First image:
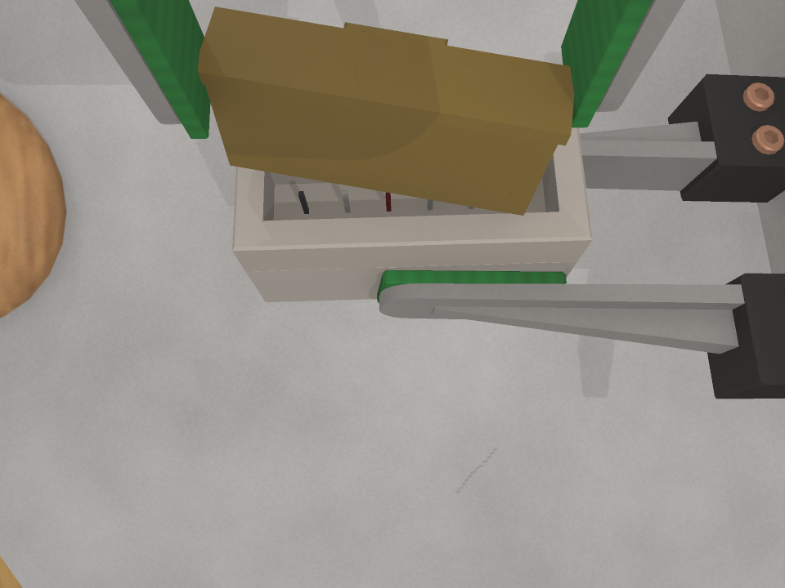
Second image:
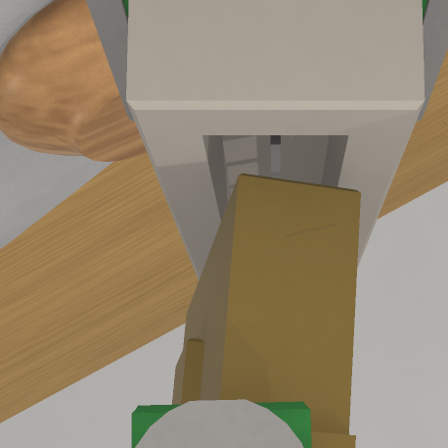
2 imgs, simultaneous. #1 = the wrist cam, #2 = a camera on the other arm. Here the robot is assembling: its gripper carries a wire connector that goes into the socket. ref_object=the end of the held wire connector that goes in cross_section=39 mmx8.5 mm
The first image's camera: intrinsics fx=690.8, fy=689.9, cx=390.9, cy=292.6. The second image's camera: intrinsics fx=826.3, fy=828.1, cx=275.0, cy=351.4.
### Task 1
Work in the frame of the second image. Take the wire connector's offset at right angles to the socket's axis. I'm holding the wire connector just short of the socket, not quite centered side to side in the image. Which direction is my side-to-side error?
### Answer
Leftward.
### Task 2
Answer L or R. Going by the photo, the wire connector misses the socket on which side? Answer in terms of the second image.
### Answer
L
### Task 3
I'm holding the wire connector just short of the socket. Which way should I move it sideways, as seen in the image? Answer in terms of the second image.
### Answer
Right.
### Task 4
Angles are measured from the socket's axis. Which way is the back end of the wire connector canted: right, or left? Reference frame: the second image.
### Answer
It's canted left.
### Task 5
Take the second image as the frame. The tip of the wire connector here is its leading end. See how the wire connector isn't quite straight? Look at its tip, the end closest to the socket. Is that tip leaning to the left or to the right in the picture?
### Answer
Right
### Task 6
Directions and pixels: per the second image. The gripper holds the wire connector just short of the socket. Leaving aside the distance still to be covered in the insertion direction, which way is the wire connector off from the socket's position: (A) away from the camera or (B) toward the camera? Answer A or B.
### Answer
A
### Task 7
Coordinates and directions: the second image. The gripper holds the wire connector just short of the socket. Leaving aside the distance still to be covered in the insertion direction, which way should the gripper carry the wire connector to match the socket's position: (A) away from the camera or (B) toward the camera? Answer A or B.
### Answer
B
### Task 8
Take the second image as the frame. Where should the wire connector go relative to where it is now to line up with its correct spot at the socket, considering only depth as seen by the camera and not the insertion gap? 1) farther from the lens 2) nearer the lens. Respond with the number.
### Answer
2
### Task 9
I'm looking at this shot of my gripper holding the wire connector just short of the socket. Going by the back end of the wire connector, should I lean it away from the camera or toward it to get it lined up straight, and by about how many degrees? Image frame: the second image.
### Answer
Away from the camera, 4°
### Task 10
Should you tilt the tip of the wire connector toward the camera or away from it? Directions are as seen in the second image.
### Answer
toward
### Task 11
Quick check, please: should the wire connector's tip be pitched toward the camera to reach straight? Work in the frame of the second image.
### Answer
Yes
